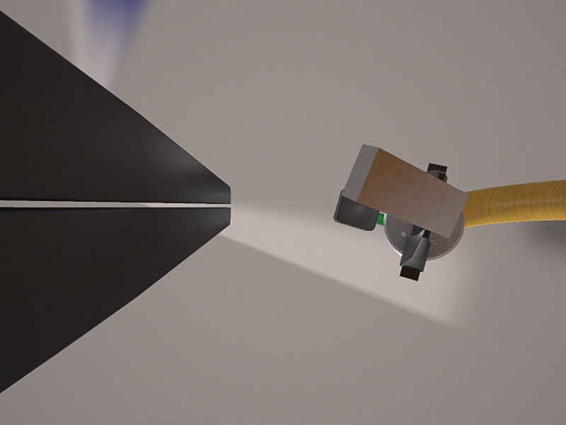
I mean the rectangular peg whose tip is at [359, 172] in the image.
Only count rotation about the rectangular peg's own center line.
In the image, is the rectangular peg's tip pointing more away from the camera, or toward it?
Toward

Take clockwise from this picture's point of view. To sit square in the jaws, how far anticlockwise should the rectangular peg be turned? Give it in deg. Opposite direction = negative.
11
